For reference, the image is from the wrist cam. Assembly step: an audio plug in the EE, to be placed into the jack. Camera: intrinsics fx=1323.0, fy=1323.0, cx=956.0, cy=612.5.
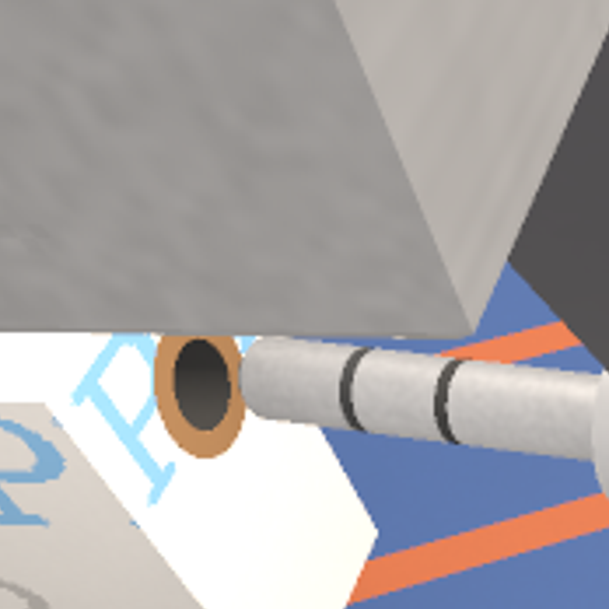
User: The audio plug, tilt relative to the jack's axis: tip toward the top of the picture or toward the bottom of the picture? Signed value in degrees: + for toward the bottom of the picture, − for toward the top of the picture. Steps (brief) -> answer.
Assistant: Tip at (257, 376)
20 mm back along its center line: (500, 406)
If it were straight, that would be at (511, 382)
The difference has a component of 23.8 px toward the bottom of the picture
At about 13.5 px/mm, that's 23.8 / 13.5 = 1.8 mm
Its rear end leans asin(1.8 / 20) = 5° that way, so its tip points toward the top of the picture
So: -5
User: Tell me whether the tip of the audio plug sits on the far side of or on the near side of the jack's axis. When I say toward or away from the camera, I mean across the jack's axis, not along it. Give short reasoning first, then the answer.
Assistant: Tip at (257, 376), jack at (202, 385)
Gap along the axis ≈ 2.4 mm
Pushed straight in, it lands at (227, 375)
Its miss has a component of 25.7 px to the far side
Scale that way ≈ 8.22 px/mm
Offset = 25.7 / 8.22 = 3.1 mm
So: far side
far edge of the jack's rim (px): (230, 385)
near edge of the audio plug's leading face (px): (237, 375)
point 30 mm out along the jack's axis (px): (597, 395)
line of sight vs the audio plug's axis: 54°
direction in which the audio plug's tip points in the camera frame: [-0.98, -0.14, 0.14]
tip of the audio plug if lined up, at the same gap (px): (232, 385)
